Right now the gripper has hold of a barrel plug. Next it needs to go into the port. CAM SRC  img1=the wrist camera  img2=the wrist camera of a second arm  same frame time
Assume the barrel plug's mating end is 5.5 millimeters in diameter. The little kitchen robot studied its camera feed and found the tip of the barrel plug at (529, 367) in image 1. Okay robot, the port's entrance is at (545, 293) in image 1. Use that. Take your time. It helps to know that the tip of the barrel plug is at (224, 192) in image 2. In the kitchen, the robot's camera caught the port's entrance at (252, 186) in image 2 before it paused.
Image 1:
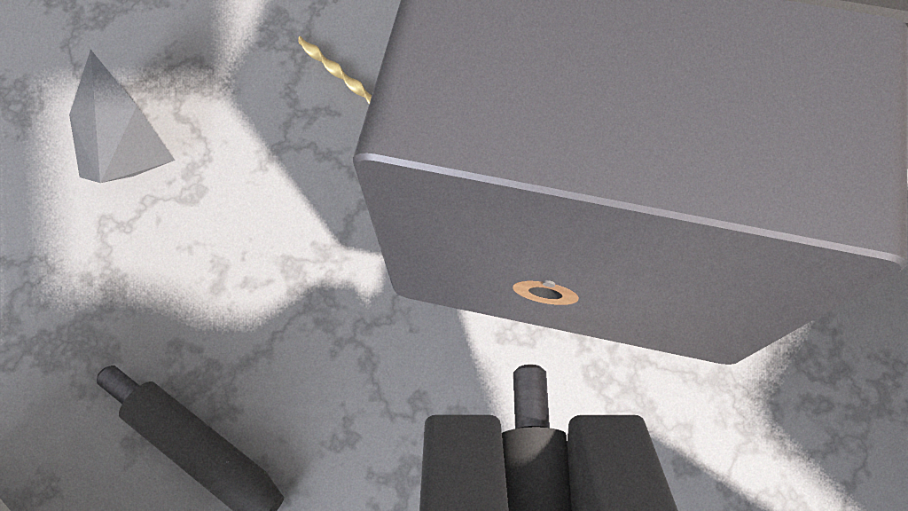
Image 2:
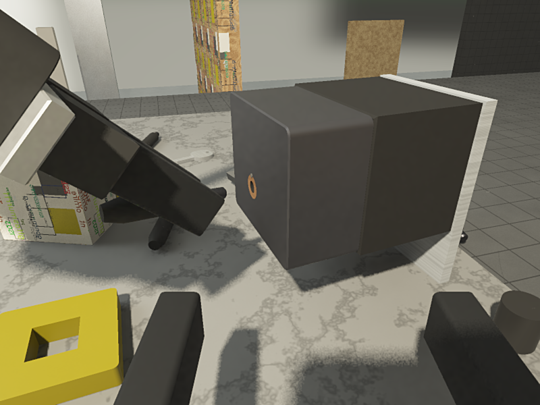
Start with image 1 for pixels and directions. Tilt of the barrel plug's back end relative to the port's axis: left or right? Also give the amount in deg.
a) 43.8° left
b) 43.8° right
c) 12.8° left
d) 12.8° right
d
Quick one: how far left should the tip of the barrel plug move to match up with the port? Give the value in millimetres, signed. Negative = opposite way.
0
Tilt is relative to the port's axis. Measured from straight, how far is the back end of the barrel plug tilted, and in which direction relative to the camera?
6.3°, toward the camera
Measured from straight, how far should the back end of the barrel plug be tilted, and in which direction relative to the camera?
6.3°, away from the camera
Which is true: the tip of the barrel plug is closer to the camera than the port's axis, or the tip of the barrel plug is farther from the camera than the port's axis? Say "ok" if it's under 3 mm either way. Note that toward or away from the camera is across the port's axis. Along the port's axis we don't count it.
ok
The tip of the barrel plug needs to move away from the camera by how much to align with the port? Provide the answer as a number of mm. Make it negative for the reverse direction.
0
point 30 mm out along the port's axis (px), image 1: (512, 473)
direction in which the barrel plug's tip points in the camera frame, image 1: [0.00, -0.89, 0.45]
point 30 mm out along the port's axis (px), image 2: (187, 198)
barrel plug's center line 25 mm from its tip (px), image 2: (171, 201)
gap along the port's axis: 13 mm
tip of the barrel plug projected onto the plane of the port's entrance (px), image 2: (251, 187)
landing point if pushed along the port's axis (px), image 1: (543, 293)
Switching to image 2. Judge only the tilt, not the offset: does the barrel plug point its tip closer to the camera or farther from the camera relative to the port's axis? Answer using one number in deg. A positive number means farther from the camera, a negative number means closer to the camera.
14.2
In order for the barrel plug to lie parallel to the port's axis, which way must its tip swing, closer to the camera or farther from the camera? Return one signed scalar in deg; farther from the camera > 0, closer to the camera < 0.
-14.2
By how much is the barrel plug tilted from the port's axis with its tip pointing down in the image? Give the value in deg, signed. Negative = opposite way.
0.5
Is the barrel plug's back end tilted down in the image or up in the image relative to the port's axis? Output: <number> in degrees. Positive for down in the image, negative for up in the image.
-0.5
